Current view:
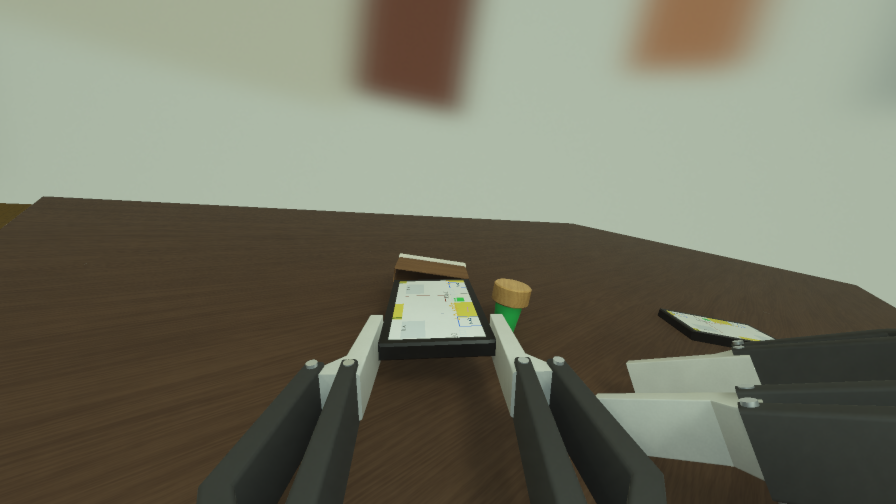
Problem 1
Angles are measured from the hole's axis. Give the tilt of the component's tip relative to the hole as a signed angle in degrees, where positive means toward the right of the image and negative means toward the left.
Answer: -3°

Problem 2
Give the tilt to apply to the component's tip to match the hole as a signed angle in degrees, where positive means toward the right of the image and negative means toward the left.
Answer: +3°

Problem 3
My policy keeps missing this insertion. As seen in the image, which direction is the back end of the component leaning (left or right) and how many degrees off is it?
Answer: Right, 3 degrees

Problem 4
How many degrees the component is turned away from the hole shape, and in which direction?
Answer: 9° counterclockwise
